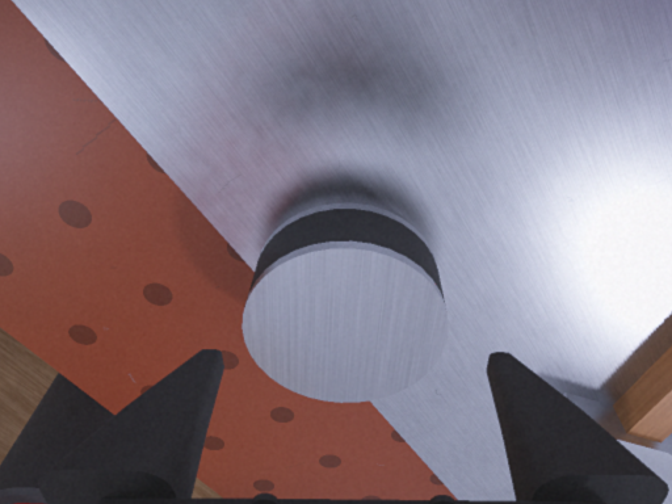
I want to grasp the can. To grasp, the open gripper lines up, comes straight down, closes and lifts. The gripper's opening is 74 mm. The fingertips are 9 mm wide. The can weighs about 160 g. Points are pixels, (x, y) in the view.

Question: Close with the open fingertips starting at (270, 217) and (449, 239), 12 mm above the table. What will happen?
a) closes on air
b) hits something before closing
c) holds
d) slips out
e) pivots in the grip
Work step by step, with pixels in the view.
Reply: Way in: clear.
The fingers overlap it by 23 mm from their tips.
They meet a corner or a slope.
That's too steep for friction to hold.
Answer: d
